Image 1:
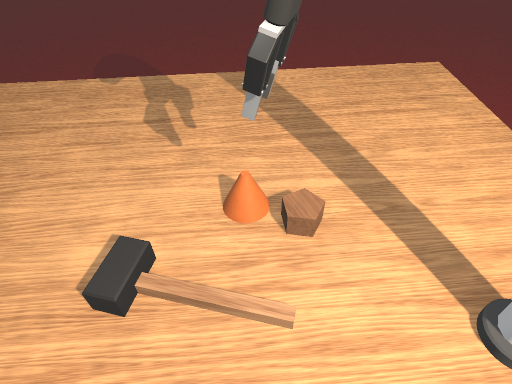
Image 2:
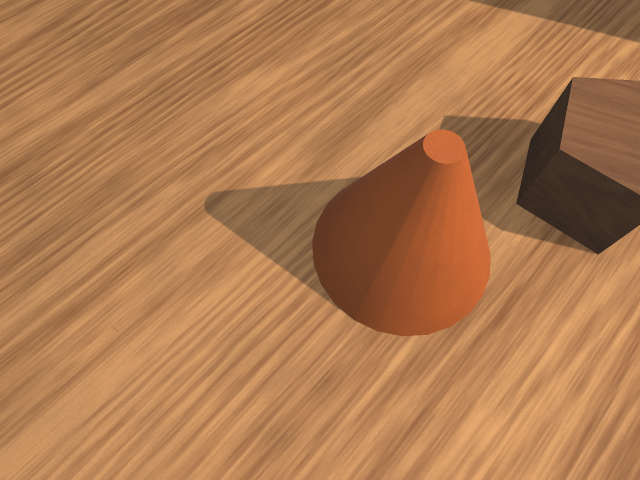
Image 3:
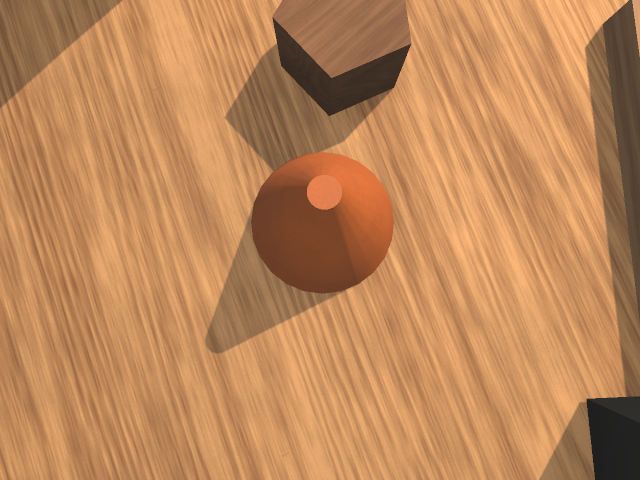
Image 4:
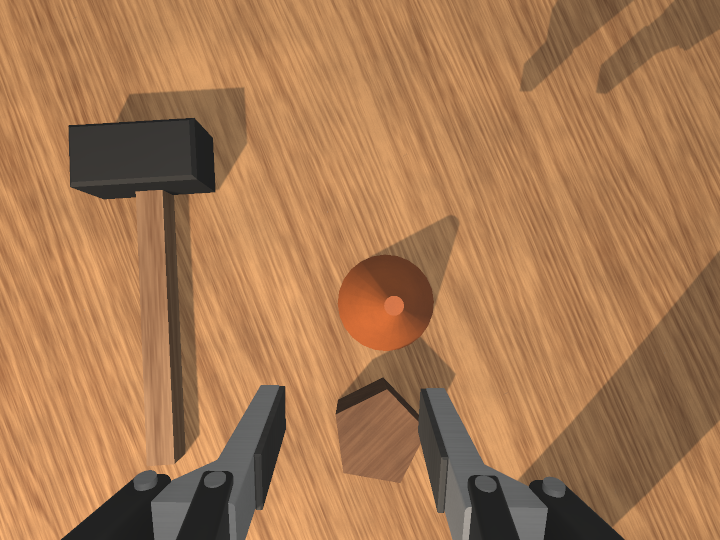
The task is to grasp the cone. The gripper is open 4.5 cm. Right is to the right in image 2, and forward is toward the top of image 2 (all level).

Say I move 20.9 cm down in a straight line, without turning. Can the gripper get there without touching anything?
No
